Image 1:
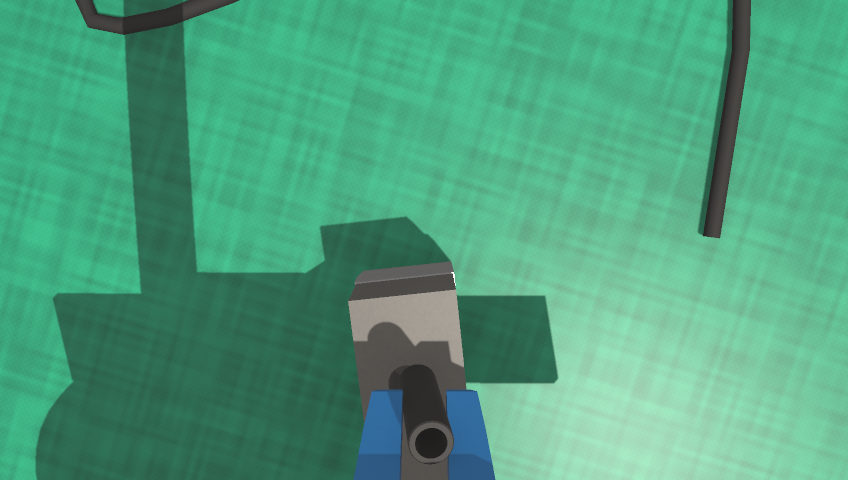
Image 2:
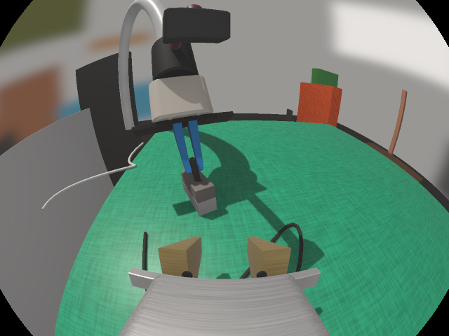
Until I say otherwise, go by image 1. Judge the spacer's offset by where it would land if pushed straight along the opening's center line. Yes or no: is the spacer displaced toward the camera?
Yes
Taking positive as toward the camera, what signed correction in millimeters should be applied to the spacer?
-1.4 mm
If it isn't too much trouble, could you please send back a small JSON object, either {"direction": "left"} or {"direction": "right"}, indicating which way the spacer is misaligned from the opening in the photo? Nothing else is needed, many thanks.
{"direction": "right"}
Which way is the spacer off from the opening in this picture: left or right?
right
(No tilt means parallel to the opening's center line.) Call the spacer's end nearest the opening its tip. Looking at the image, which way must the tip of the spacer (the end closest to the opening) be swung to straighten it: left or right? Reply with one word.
right
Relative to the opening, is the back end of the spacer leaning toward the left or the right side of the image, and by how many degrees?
Toward the right side, 5 degrees
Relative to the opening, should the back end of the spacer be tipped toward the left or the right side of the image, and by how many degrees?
Toward the left side, 5 degrees
